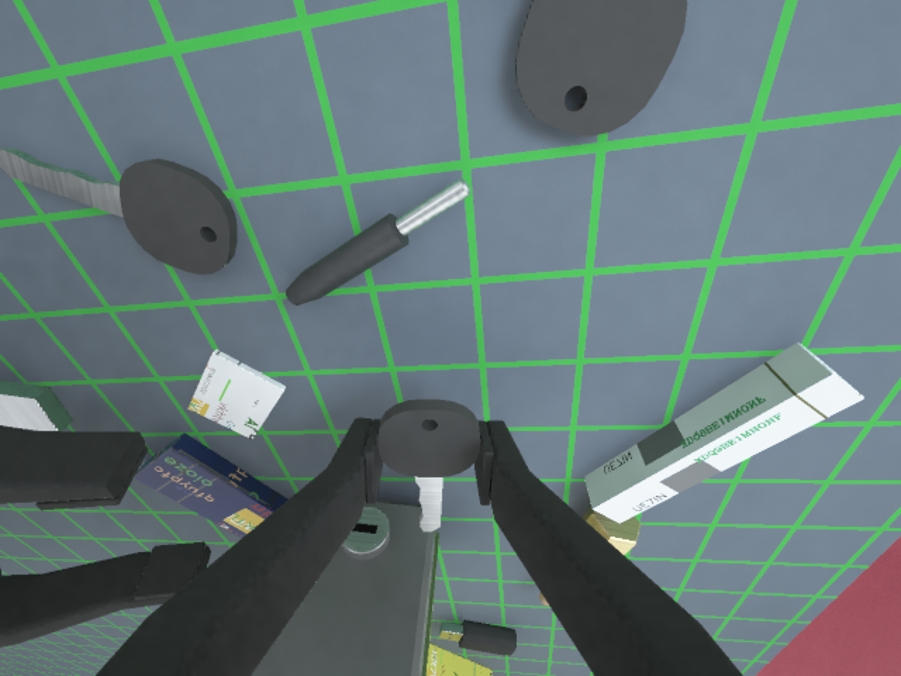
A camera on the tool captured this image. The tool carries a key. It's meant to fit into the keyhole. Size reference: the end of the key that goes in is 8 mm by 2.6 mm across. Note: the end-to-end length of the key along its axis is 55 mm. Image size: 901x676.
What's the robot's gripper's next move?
Twist the key 6° clockwise, as seen from its tail end. Move the key 20.7 mm left and 9.2 mm to the far side. Then guide it straight in.
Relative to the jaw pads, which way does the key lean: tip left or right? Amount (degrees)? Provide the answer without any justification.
0°
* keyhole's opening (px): (364, 528)
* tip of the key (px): (427, 527)
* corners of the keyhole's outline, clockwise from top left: (354, 522), (377, 525), (375, 534), (351, 531)
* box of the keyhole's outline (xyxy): [351, 522, 377, 534]
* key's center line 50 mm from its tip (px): (429, 418)
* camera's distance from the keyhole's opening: 15.1 cm
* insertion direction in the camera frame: [-0.02, 0.81, 0.59]
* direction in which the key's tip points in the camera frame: [-0.02, 0.81, 0.58]
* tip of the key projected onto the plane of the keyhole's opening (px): (427, 546)
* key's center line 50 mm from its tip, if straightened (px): (429, 419)
